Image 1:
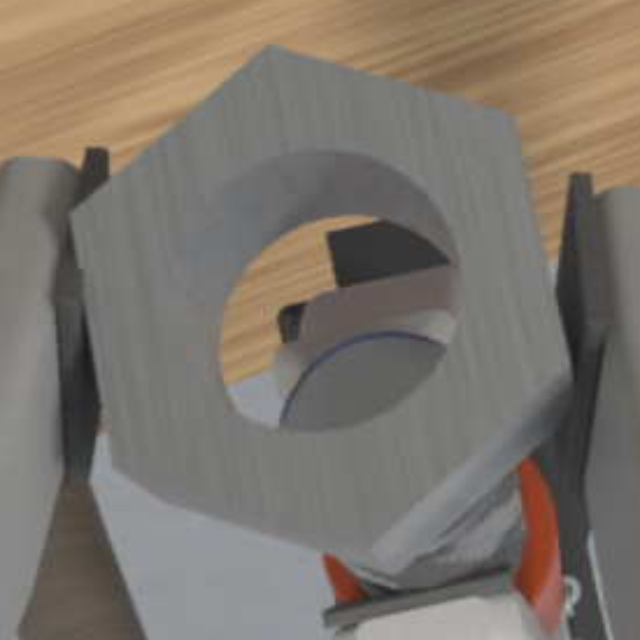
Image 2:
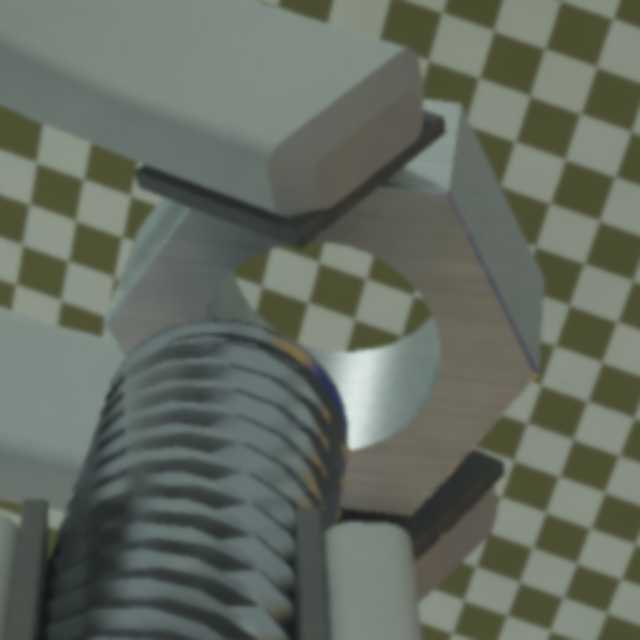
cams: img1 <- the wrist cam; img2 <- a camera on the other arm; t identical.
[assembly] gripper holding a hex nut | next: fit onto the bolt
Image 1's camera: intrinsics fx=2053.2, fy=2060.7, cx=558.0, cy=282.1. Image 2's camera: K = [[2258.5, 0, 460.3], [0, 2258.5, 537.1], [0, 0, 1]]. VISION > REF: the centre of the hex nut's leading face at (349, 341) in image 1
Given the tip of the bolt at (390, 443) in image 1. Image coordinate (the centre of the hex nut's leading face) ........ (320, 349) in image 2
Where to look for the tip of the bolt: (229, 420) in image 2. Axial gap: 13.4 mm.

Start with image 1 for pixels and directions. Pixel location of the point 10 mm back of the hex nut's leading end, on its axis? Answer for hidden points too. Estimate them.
(330, 311)
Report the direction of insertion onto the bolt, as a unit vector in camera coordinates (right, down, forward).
[0.01, 0.25, 0.97]
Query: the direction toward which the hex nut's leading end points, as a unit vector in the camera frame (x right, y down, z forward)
[0.03, 0.25, 0.97]
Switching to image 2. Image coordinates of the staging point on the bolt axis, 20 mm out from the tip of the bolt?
(261, 294)
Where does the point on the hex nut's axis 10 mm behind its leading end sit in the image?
(333, 292)
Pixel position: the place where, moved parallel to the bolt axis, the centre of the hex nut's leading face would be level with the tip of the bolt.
(303, 437)
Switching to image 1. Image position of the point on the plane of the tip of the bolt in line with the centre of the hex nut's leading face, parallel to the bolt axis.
(366, 376)
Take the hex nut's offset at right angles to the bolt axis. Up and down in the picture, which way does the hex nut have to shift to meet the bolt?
Down
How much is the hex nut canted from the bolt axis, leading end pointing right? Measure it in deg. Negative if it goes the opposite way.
1
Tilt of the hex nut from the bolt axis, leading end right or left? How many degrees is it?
1 deg right
